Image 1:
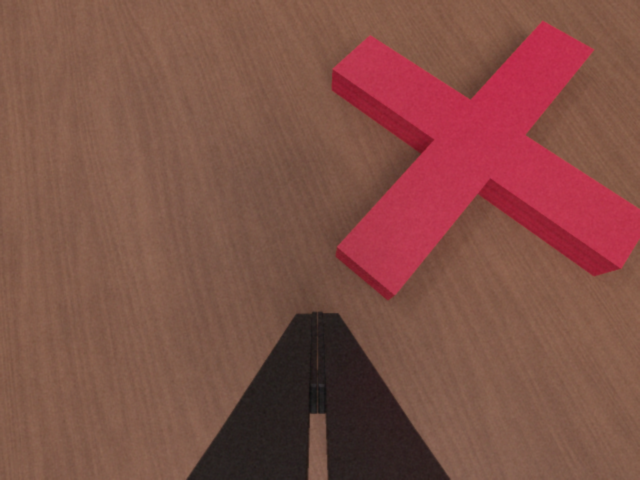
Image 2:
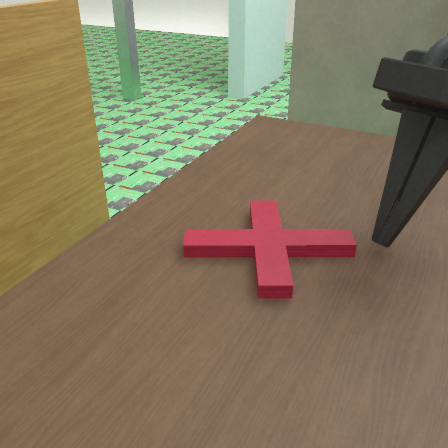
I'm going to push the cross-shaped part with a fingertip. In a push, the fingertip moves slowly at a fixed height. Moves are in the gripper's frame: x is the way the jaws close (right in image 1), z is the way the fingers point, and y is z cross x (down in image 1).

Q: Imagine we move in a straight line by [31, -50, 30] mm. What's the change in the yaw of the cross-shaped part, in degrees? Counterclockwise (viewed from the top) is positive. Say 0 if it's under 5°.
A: -11
